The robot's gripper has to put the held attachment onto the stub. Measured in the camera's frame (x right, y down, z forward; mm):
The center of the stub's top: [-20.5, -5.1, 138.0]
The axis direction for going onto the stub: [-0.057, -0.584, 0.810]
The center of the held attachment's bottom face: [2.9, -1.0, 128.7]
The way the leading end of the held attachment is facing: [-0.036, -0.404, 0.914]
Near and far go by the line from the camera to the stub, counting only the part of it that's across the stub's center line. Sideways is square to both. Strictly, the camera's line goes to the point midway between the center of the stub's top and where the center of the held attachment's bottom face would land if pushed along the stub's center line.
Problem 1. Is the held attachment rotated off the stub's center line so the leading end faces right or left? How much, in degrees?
2 degrees right

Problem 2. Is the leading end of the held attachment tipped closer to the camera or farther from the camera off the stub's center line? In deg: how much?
12 degrees farther

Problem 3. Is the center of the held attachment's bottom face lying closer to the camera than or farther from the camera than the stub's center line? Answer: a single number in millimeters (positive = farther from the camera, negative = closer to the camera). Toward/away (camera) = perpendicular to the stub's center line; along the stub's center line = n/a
-2.9

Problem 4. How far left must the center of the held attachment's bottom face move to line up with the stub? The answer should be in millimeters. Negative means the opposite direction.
22.7
